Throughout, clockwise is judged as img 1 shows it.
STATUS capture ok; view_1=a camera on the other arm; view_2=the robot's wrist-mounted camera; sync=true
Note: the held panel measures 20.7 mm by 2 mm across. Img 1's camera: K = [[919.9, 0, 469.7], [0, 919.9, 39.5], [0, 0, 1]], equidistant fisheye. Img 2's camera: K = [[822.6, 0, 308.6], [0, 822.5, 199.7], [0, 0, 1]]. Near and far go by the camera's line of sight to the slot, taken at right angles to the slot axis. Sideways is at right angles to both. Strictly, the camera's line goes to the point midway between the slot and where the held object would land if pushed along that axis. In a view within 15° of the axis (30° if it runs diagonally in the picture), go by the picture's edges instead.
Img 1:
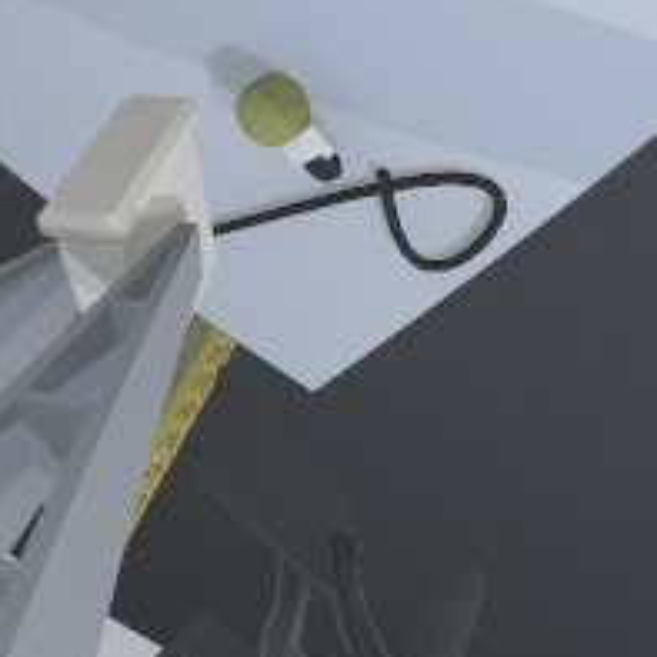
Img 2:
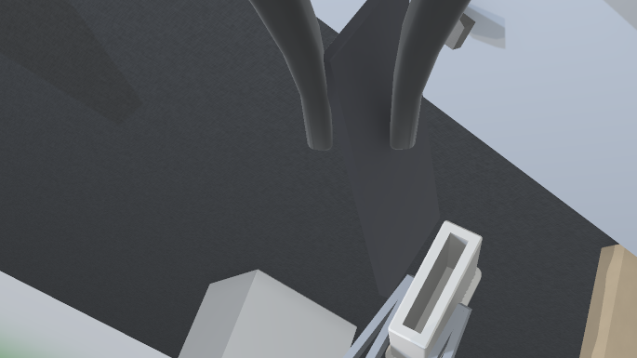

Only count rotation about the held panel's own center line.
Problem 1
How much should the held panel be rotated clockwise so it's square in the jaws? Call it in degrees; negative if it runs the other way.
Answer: 31
